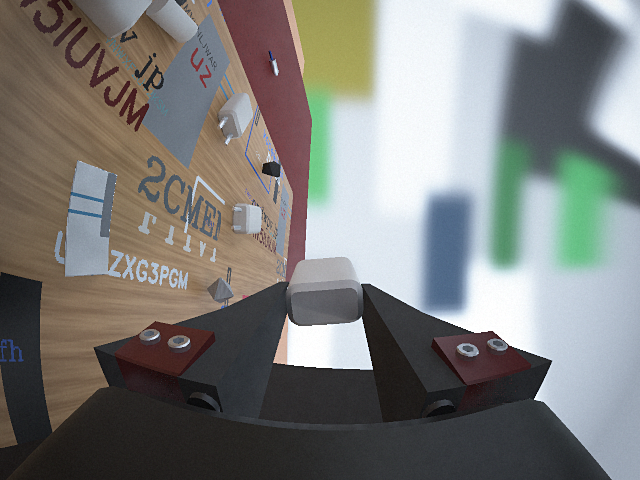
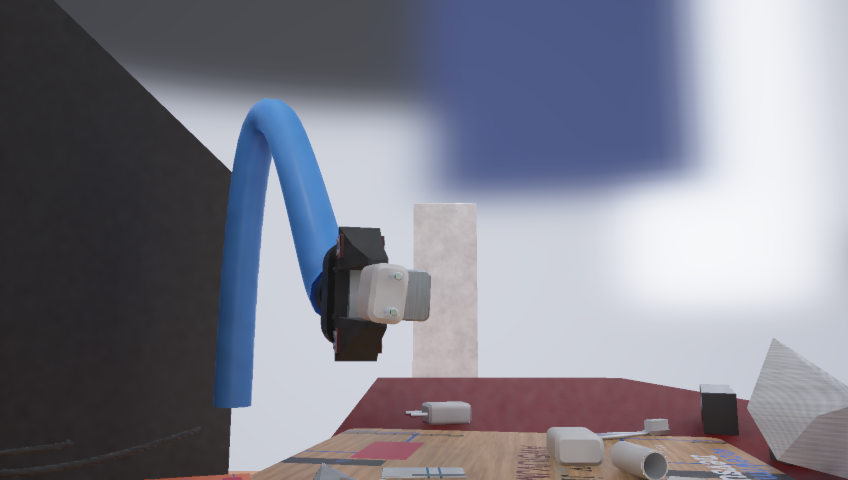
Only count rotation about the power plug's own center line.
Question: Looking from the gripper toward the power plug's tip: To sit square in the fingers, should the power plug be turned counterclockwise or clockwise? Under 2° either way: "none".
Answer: clockwise

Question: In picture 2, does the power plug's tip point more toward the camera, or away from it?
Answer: toward

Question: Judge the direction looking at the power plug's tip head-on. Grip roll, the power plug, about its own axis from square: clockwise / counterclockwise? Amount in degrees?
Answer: clockwise, 6°

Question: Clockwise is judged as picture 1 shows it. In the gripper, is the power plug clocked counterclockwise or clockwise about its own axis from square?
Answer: counterclockwise

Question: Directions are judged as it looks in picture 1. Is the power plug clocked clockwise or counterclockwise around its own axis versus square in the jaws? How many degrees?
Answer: counterclockwise, 6°
